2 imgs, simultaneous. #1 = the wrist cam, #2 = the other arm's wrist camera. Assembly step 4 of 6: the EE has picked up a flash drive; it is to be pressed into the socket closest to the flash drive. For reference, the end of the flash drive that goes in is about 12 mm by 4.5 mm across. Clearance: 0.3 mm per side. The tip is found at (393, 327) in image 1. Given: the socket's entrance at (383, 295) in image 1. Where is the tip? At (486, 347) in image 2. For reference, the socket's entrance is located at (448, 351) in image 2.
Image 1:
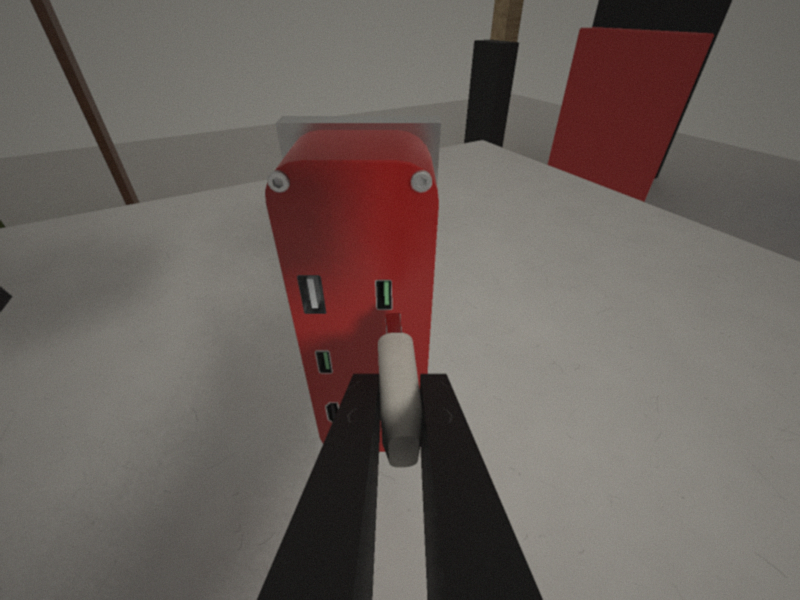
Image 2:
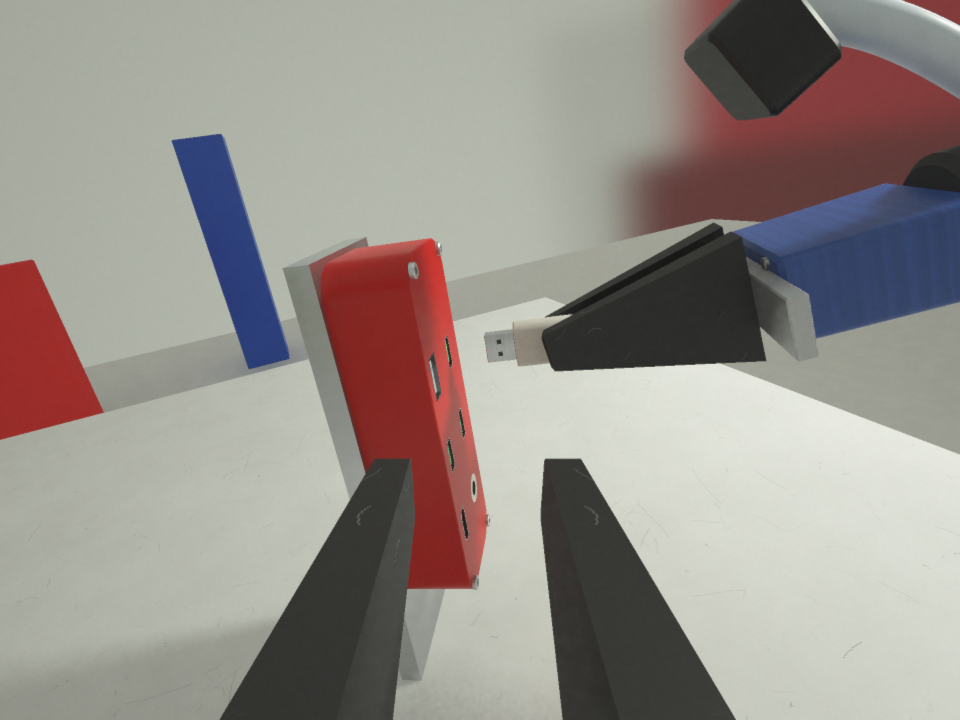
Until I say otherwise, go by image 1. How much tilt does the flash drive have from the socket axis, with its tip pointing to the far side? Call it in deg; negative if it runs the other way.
0
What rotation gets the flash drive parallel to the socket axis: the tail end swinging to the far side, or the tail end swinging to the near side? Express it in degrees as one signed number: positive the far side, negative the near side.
0
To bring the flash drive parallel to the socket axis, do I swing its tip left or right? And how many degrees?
4° right
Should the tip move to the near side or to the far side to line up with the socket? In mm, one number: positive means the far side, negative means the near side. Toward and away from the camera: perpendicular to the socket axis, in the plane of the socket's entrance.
-1
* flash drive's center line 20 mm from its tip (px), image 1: (397, 376)
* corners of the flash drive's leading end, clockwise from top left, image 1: (385, 312), (400, 312), (400, 340), (386, 341)
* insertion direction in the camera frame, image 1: [0.00, -0.61, 0.79]
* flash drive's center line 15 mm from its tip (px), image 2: (522, 343)
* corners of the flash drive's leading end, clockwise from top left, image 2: (484, 332), (488, 358), (488, 362), (483, 335)
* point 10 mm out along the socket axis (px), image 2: (472, 349)
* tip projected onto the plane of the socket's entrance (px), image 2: (450, 350)
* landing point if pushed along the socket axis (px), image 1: (393, 297)
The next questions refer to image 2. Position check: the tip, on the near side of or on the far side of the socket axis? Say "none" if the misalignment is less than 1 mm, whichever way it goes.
far side
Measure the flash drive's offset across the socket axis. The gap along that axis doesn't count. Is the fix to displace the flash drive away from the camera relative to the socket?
No
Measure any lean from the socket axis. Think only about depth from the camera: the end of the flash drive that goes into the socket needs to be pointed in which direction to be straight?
Away from the camera
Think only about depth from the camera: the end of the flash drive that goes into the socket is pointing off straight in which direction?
Toward the camera
